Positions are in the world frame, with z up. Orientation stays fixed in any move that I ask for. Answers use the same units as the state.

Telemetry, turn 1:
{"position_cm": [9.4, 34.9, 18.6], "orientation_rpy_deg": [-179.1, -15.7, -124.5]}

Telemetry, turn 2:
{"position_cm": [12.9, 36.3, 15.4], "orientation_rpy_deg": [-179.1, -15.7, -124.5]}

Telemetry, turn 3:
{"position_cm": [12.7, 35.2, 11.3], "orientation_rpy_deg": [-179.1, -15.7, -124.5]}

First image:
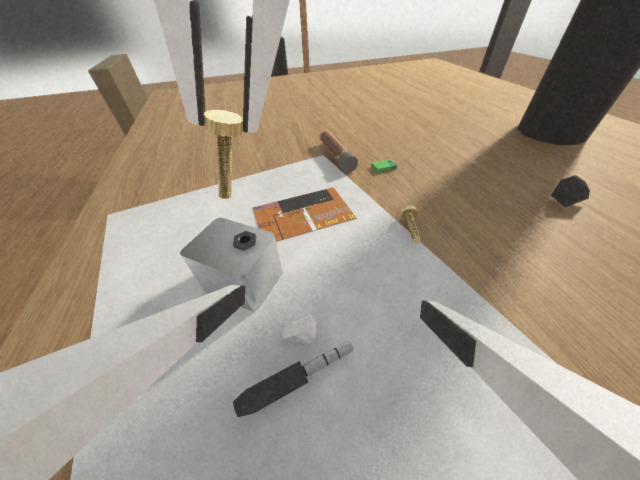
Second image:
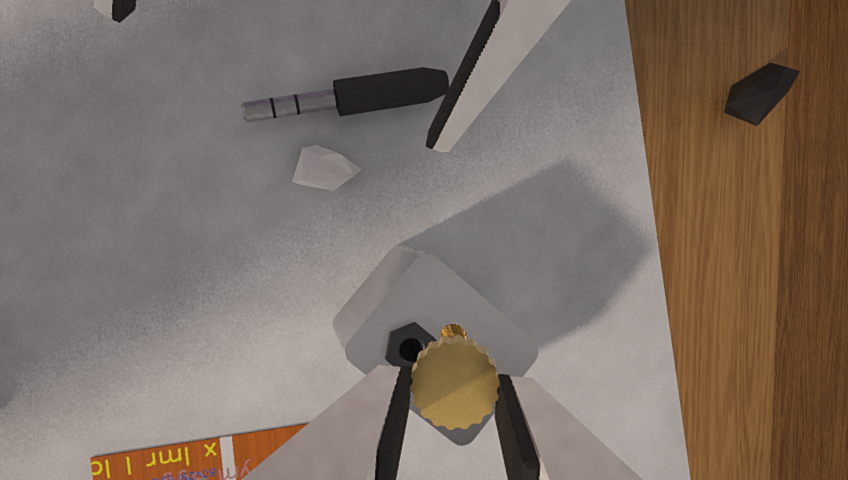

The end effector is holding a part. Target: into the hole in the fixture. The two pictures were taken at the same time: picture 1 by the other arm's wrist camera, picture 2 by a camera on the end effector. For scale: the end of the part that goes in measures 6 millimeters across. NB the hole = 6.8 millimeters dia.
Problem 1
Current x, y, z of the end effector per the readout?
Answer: [12.7, 35.2, 11.3]

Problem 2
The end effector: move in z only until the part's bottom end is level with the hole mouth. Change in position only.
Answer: [0.0, 0.0, -4.2]

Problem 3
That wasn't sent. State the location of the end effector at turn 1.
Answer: [9.4, 34.9, 18.6]

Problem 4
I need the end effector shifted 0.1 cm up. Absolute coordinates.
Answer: [12.7, 35.2, 11.4]
